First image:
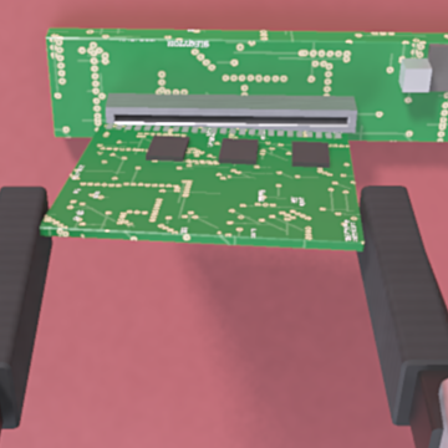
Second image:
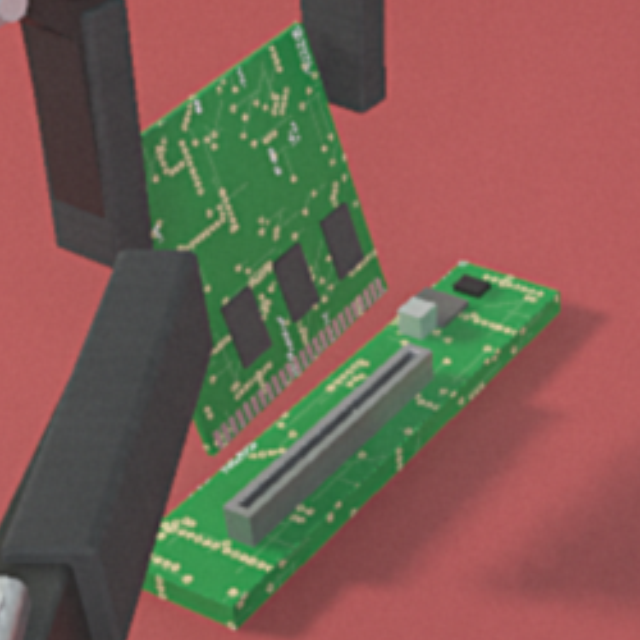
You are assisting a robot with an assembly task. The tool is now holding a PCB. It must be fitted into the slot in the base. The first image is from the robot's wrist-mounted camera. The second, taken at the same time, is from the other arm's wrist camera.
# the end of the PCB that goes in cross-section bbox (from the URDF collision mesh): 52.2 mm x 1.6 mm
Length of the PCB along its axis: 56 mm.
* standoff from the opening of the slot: 13 mm
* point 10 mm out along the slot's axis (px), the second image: (329, 380)
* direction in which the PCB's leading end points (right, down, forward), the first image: [0.07, -0.39, 0.92]
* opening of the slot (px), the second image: (334, 423)
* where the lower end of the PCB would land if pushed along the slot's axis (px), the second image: (310, 422)
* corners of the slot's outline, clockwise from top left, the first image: (114, 114), (347, 117), (346, 125), (115, 122)
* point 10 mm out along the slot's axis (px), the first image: (231, 142)
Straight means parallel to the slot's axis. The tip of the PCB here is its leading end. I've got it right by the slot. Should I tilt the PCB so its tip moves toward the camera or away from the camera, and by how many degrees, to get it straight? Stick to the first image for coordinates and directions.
Tip toward the camera, 11°
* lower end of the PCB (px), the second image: (303, 368)
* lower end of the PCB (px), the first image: (223, 131)
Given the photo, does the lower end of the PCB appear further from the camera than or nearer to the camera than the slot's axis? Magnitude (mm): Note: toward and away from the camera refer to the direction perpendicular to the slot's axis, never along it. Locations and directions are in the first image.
4 mm nearer
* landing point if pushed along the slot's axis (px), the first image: (223, 104)
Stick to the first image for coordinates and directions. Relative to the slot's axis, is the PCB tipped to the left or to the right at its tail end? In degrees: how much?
4 degrees left
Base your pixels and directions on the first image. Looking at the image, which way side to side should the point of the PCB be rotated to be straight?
Left
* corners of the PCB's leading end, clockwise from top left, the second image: (210, 453), (380, 291), (386, 292), (217, 455)
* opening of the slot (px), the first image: (231, 120)
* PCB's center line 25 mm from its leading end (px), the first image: (214, 171)
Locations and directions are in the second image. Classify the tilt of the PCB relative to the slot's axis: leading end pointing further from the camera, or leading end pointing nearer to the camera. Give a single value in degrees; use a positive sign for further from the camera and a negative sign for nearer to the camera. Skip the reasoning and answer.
-4
